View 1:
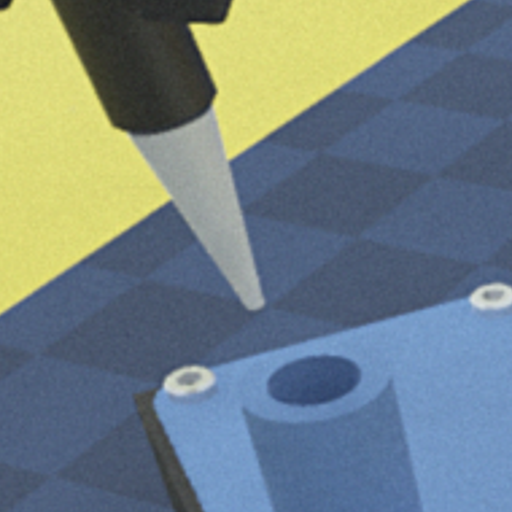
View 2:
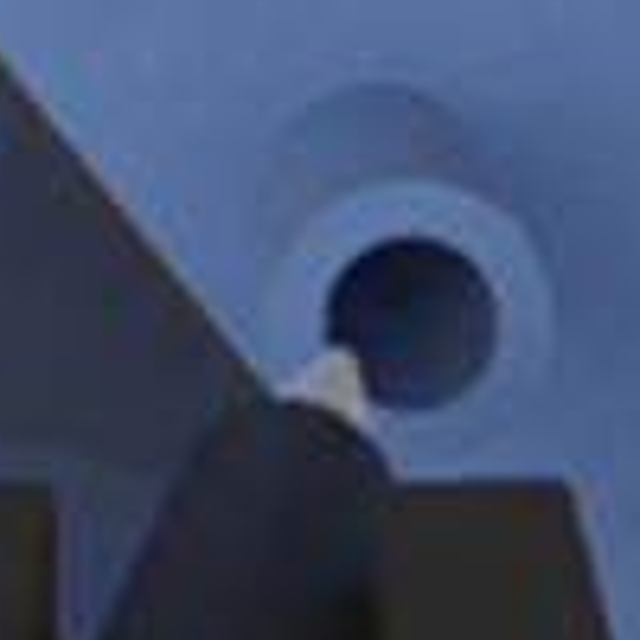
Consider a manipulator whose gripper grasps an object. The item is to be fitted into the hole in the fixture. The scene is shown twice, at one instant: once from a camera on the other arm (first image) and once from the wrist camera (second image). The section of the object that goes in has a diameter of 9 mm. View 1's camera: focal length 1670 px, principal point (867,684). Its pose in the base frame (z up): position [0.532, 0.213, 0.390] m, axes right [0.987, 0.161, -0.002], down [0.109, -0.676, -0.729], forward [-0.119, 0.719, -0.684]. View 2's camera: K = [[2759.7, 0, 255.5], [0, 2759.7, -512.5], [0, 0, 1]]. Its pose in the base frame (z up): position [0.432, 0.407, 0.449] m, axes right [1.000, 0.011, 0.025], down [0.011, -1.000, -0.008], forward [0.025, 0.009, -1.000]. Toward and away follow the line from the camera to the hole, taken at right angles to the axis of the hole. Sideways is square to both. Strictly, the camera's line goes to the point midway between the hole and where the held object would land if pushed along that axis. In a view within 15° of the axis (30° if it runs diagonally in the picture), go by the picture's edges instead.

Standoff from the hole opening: 8.8 mm
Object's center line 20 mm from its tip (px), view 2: (293,494)
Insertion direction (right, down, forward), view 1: [0.00, 0.73, 0.68]
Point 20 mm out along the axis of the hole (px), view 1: (269,214)
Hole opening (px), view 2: (410,323)
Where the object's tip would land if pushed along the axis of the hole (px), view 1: (275,375)
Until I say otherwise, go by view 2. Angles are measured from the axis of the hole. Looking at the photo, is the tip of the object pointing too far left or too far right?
It's pointing too far right.
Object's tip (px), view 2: (339,365)
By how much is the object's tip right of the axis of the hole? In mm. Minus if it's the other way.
-4.5
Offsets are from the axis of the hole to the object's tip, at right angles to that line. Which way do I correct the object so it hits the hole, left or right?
right
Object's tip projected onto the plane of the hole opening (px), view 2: (331,318)
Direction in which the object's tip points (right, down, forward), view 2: [0.14, 0.01, 0.99]
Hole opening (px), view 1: (314,380)
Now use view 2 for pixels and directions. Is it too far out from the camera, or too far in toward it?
Too far in toward the camera, 1.4 mm.
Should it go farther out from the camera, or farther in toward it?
Farther out from the camera, 1.4 mm.
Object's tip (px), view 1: (255,305)
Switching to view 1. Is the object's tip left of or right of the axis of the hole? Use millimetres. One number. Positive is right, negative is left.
-3.8
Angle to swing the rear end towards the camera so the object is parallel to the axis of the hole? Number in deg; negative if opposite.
5
